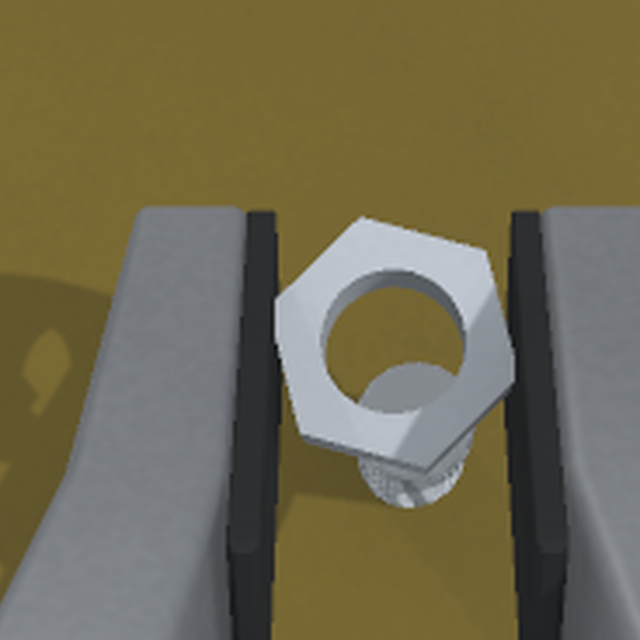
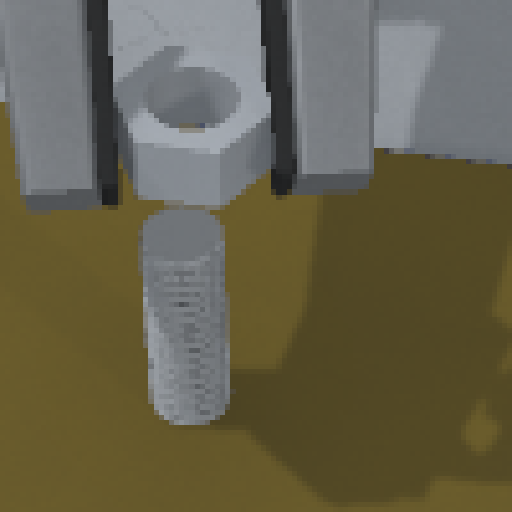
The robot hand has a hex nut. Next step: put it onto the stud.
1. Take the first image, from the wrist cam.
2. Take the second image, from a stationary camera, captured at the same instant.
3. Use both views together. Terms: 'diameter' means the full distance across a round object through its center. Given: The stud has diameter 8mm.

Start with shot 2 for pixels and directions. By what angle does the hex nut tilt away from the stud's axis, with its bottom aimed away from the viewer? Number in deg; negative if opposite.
-1

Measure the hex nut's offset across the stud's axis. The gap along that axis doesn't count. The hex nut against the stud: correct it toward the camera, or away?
away

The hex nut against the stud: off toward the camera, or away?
toward the camera

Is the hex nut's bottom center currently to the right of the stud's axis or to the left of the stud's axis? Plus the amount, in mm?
right, 1.5 mm

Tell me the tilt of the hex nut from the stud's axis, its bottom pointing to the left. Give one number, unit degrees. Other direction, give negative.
1
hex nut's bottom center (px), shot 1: [394, 355]
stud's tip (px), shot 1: [415, 421]
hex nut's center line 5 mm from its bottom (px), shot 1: [393, 345]
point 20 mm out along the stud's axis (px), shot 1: [422, 379]
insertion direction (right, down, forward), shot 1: [0.00, 0.19, 0.98]
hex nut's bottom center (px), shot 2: [194, 156]
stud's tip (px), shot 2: [181, 234]
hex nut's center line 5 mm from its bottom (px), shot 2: [193, 113]
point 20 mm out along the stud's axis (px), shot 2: [171, 73]
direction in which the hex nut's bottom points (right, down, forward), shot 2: [0.00, 0.67, 0.74]
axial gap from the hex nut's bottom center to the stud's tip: 12.3 mm
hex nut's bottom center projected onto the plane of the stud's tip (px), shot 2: [199, 252]
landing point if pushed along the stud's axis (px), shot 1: [392, 382]

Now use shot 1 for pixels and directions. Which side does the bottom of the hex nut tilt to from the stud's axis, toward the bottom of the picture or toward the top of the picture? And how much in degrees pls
up, 1 deg
